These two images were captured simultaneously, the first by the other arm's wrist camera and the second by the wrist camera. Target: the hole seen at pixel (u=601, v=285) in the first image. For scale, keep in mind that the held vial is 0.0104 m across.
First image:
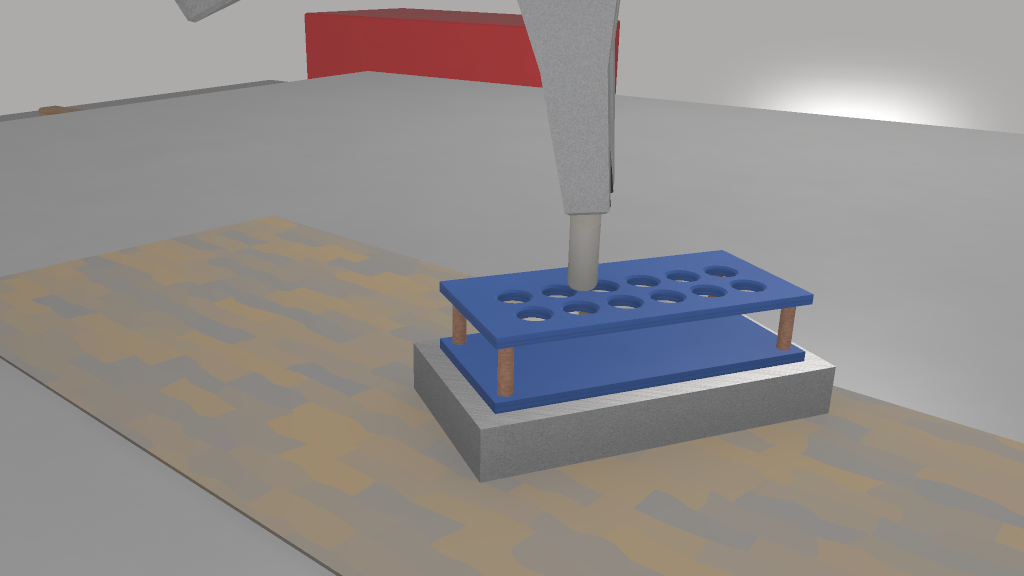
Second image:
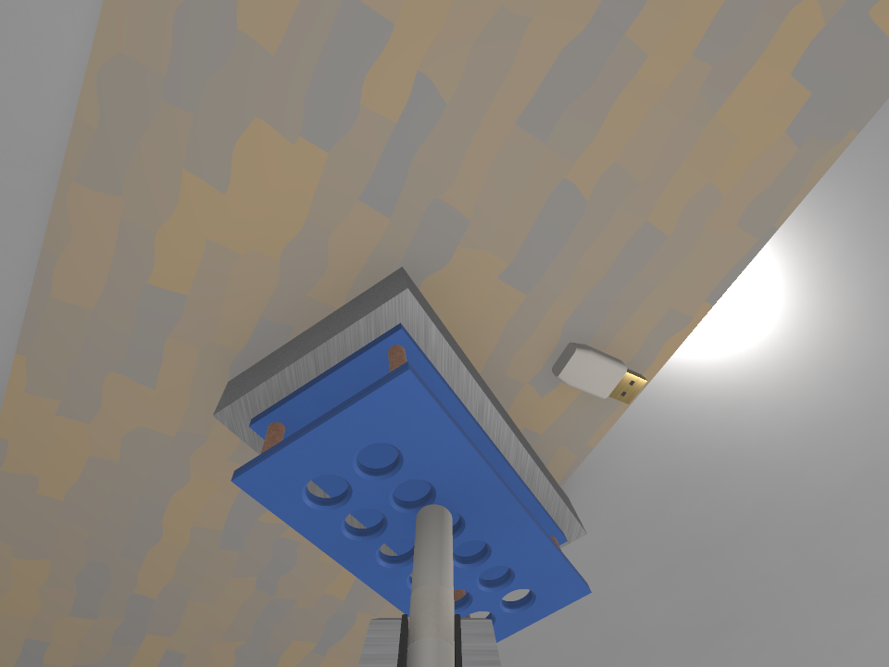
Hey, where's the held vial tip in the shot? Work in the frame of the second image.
(434, 515)
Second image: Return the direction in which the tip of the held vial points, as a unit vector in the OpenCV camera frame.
[0.00, -0.47, 0.88]
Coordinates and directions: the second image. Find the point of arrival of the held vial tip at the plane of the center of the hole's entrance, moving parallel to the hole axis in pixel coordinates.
(433, 513)
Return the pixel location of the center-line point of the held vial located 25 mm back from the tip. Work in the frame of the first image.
(585, 219)
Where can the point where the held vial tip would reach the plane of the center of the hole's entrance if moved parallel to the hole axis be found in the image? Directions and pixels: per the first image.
(582, 287)
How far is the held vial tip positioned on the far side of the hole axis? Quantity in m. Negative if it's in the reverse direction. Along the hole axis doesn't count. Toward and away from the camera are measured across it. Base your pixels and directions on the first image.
-0.0026
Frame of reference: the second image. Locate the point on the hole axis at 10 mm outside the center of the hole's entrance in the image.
(449, 556)
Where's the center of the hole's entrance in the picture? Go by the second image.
(443, 527)
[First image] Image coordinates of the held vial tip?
(582, 284)
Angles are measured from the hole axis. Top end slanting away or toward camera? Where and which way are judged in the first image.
toward
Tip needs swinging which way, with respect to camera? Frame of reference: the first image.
Toward the camera.
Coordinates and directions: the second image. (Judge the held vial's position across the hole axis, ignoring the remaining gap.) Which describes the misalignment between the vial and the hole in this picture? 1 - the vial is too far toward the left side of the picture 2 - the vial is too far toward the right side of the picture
1
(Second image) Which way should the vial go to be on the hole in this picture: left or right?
right
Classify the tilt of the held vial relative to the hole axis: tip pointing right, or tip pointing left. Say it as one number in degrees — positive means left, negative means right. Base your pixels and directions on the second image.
-9.5
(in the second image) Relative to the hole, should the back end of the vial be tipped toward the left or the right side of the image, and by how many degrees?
Toward the right side, 9.5 degrees
